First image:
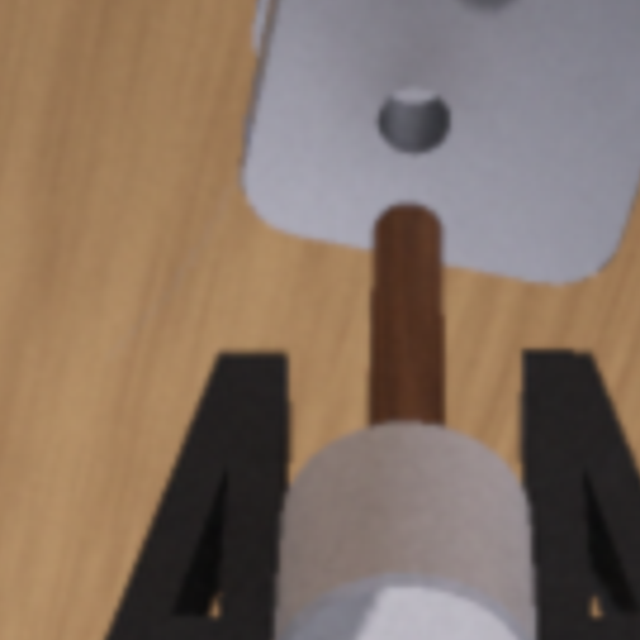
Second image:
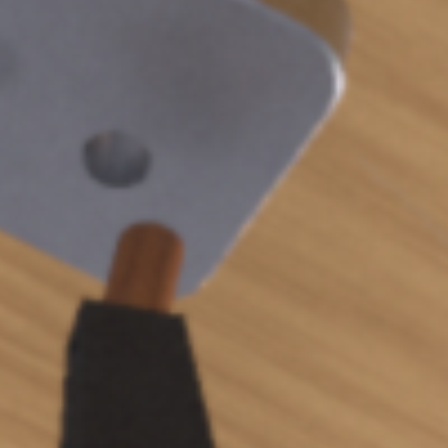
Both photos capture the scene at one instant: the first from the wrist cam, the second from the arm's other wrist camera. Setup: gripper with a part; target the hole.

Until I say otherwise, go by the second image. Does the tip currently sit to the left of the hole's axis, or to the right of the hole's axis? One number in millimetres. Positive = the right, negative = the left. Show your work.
Tip at (150, 248), hole at (116, 159)
Gap along the axis ≈ 7.9 mm
Pushed straight in, it lands at (167, 180)
Its miss has a component of 55.1 px to the right
Scale that way ≈ 13.86 px/mm
Offset = 55.1 / 13.86 = 4.0 mm
So: 4.0
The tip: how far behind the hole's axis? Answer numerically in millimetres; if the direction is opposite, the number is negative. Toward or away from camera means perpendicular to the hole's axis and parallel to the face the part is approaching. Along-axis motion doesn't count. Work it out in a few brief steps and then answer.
The second image: tip at (150, 248), hole at (116, 159)
The first image: tip at (407, 232), hole at (414, 121)
Let g be the gap along the axis, d the offset away from the second image's camera, and s the offset to the right in the second image
s ≈ 4.0 mm
In the second image it looks 5.2 mm out along the axis: 0.61 g + 0.79 d - 0.02 s = 5.2
In the first image it looks -0.5 mm across the axis (right is positive): -1.0 d + 0.03 s = -0.5
Solving: g = 7.9 mm, d = 0.6 mm
So: 0.6
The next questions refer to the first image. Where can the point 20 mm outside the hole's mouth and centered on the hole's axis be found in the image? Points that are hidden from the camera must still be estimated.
(416, 280)
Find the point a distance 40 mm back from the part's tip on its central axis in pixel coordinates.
(405, 628)
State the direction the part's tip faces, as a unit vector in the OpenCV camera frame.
[0.01, -0.62, 0.79]
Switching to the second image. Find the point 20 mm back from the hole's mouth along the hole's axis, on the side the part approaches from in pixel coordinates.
(65, 339)
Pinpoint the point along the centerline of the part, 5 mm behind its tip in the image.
(139, 294)
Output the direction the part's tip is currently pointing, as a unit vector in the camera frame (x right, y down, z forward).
[0.17, -0.71, 0.68]
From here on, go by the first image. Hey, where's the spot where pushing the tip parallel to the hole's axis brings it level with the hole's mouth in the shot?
(407, 173)
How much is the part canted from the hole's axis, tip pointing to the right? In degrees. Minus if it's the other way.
0
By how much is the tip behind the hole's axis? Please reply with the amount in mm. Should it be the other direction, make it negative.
4.0
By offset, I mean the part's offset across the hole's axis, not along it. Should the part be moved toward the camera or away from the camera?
toward the camera
